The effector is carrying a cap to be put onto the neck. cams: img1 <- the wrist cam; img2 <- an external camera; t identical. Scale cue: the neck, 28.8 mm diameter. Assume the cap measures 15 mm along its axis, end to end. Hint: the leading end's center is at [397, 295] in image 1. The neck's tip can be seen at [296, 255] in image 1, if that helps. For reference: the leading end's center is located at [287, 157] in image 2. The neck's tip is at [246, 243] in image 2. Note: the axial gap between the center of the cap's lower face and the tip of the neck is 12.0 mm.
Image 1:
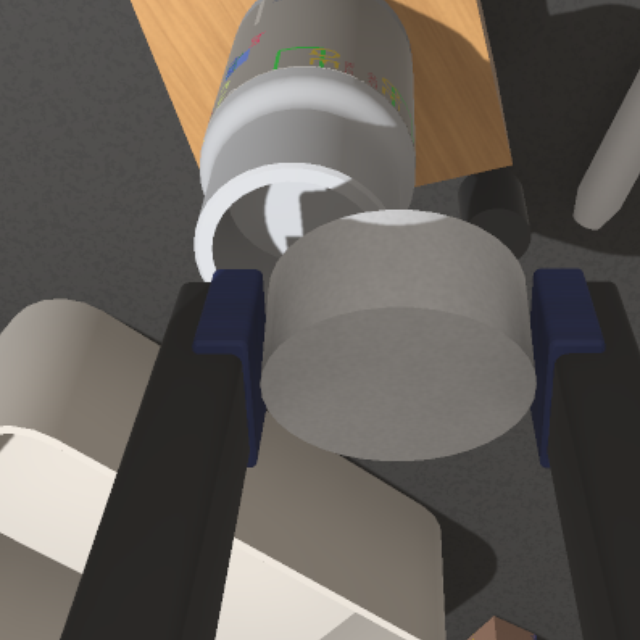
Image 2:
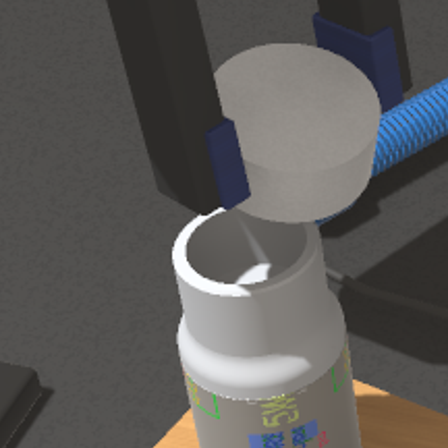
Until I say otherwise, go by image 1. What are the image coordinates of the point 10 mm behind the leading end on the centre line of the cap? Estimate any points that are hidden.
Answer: [397, 359]
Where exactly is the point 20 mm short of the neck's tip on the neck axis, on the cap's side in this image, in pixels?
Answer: [284, 344]
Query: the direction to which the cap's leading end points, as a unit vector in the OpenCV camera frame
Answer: [0.01, -0.77, 0.63]
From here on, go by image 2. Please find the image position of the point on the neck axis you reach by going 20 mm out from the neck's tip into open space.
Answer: [232, 162]
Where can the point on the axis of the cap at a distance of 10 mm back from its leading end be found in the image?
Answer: [291, 122]
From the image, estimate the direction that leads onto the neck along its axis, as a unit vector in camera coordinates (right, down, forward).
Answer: [0.05, 0.78, 0.62]
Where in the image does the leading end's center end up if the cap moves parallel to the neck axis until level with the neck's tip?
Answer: [294, 205]
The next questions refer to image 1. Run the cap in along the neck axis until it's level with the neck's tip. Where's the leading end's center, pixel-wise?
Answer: [397, 244]
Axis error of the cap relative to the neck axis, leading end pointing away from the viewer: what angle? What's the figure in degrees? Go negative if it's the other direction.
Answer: -16
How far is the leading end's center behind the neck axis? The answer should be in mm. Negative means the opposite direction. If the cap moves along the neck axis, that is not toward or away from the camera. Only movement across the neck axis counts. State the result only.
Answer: -2.9
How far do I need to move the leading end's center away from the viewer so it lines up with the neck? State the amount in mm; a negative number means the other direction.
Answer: +2.9
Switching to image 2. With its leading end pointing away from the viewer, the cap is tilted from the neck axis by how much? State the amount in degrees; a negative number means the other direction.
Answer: +13
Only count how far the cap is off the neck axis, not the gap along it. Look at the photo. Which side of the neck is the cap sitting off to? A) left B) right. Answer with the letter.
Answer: B
